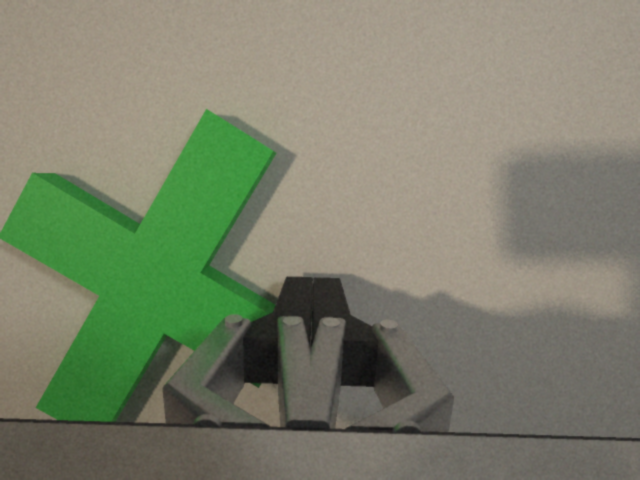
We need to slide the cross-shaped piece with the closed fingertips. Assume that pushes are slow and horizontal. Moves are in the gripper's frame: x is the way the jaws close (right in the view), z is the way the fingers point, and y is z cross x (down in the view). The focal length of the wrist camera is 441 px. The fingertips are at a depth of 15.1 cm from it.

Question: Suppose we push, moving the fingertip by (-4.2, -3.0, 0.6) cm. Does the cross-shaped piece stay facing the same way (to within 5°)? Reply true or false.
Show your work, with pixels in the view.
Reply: The push goes from (312, 295) to (189, 203).
In the view, it goes mostly left.
The center of mass is at (156, 280).
The push's line passes above the center of mass.
Pushing left, above the center of mass, turns it counterclockwise.
Answer: false

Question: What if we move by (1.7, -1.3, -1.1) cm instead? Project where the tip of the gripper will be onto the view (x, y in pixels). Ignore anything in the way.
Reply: (369, 274)

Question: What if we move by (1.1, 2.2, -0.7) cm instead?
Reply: (340, 364)
